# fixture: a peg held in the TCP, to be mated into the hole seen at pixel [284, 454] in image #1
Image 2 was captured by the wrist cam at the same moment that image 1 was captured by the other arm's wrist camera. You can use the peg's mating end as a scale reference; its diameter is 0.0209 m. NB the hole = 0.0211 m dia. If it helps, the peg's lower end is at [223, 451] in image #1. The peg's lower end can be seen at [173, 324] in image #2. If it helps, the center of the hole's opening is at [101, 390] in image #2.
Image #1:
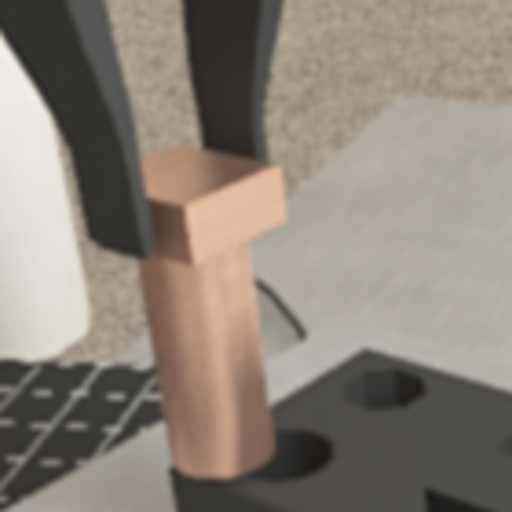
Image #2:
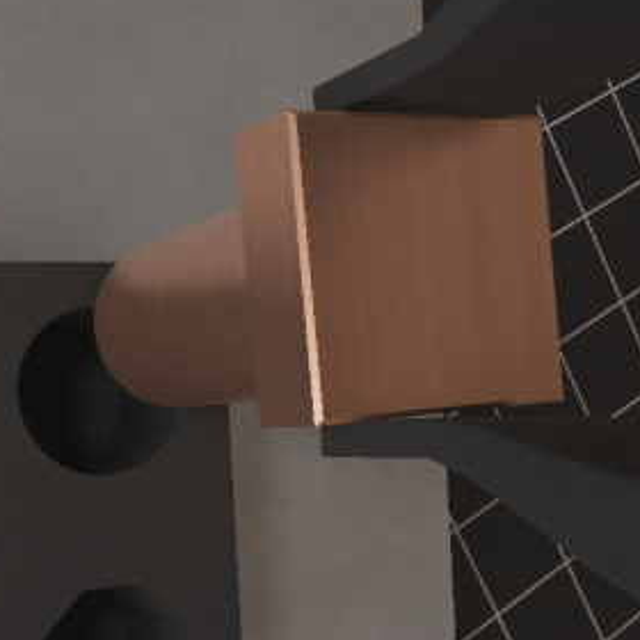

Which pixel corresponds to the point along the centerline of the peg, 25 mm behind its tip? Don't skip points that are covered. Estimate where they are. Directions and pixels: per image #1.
[206, 342]
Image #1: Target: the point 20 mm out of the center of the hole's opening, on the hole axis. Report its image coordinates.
[273, 370]
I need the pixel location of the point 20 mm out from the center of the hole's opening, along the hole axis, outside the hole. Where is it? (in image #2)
[159, 383]
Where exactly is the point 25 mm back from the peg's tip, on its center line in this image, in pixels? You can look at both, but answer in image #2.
[259, 304]
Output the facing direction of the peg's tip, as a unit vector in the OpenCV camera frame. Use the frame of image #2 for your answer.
[-0.46, 0.01, 0.89]
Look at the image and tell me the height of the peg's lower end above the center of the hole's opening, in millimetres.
2.0
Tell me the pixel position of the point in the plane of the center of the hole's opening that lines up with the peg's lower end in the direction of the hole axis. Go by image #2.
[167, 325]
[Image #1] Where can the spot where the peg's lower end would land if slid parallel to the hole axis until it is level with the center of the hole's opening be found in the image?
[224, 459]
